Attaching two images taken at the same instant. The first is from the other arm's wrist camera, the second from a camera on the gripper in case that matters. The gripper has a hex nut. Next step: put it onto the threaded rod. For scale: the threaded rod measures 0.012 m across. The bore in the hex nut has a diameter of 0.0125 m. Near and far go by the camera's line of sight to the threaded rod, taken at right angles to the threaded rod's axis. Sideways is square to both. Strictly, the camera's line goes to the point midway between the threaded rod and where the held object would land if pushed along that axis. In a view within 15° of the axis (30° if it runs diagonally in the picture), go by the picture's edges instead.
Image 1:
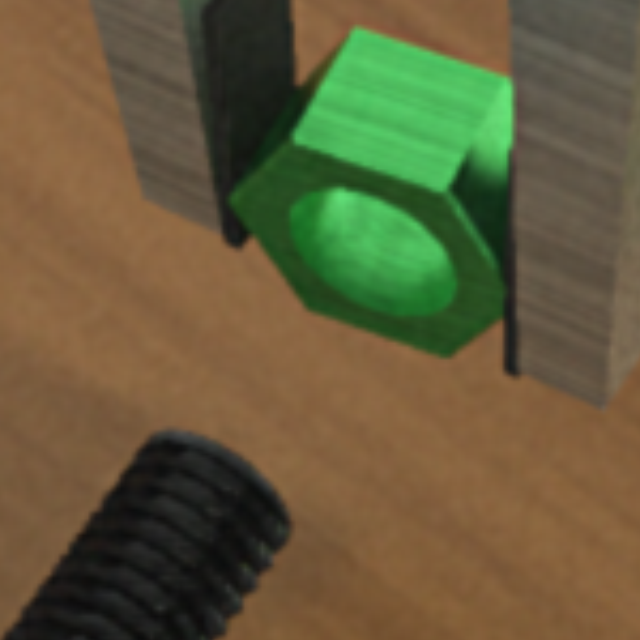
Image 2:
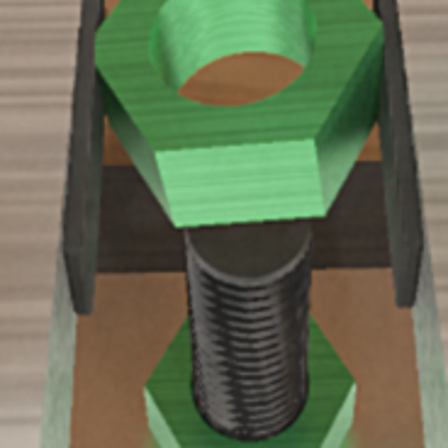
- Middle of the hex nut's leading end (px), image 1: x=371, y=254
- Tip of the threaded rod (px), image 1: x=220, y=486
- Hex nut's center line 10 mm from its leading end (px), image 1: x=430, y=147
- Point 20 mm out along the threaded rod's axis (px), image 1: x=372, y=273
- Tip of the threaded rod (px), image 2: x=247, y=222
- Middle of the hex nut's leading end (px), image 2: x=247, y=114
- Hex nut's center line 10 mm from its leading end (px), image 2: x=232, y=37
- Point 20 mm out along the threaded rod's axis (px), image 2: x=246, y=90
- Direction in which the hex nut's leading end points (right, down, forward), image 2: [0.11, 0.70, 0.71]
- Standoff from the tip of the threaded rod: 19.9 mm
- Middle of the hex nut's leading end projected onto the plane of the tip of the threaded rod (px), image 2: x=249, y=245
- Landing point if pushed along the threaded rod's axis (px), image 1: x=219, y=467
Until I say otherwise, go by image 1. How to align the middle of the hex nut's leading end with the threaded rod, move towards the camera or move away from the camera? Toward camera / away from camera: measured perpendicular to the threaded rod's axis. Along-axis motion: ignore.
Away
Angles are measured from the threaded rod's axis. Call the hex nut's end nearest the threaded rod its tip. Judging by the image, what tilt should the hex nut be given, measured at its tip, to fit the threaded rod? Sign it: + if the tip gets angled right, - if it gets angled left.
-6°
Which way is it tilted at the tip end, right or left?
right
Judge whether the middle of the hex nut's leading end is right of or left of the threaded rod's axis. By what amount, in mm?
Left, 0.8 mm
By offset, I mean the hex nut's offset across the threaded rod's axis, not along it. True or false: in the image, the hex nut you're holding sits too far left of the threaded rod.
True
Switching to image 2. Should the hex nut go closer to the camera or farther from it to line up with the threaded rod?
Farther
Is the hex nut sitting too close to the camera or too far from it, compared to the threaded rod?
Too close
